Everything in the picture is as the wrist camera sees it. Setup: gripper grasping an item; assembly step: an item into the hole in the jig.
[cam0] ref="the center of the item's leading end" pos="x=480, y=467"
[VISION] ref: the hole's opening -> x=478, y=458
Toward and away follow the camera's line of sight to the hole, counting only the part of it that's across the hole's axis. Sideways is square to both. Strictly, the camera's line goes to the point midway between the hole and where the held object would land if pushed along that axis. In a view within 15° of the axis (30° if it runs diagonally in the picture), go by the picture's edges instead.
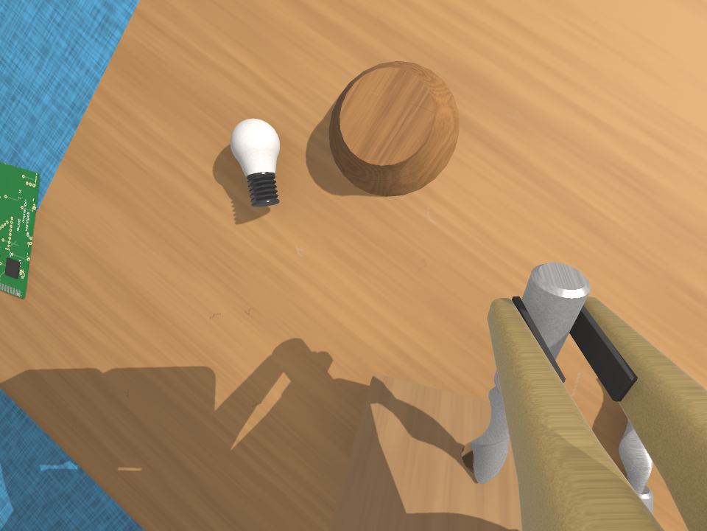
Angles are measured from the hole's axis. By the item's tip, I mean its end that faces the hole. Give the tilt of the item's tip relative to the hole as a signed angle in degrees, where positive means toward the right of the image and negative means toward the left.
+2°

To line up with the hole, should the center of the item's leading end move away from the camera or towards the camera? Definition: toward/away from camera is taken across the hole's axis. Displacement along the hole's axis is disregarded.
Away

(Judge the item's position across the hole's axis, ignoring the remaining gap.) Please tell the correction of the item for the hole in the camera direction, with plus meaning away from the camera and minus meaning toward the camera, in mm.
+2.8 mm

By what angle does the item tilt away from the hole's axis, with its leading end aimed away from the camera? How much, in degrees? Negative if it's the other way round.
-1

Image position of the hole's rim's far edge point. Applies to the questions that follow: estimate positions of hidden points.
x=485, y=445

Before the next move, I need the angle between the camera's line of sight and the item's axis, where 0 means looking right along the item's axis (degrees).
29 degrees

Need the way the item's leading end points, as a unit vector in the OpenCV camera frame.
[0.01, 0.80, 0.60]

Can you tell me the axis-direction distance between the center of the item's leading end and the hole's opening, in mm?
1.2 mm

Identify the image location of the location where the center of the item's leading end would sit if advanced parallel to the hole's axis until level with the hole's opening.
x=479, y=469

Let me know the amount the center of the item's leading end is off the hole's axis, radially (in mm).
3.3 mm
